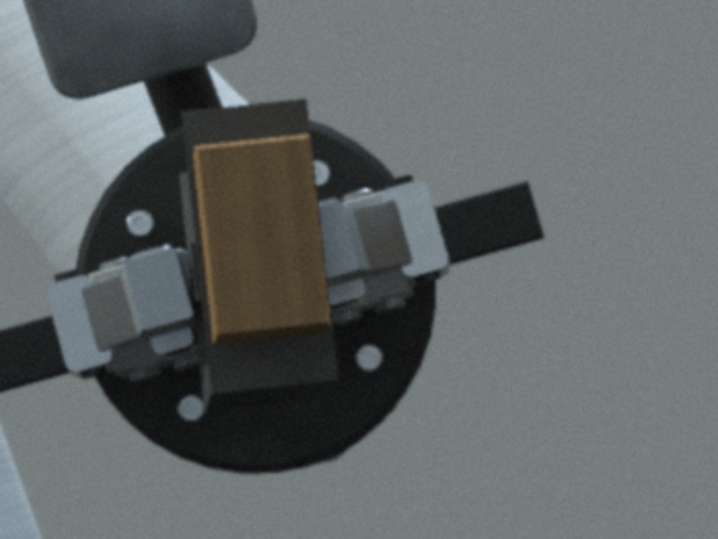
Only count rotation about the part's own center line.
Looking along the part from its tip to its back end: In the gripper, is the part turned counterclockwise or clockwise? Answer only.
Clockwise
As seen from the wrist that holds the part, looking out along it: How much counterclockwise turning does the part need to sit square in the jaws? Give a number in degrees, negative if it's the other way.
-9
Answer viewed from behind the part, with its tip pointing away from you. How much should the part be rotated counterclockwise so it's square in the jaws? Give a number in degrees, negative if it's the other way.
-9
